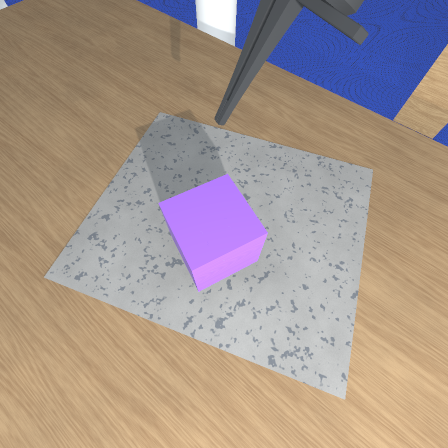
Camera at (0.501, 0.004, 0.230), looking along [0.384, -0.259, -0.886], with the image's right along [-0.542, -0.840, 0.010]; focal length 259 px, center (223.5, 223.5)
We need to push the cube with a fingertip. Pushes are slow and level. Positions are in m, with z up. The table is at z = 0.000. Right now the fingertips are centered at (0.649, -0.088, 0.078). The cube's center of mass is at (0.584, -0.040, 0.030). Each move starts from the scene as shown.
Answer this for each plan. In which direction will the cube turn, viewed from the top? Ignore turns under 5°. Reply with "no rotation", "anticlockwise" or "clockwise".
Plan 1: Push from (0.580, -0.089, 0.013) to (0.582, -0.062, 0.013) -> no rotation
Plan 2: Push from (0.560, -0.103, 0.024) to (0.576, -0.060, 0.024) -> no rotation
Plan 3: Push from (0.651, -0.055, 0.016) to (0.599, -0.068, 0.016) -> clockwise
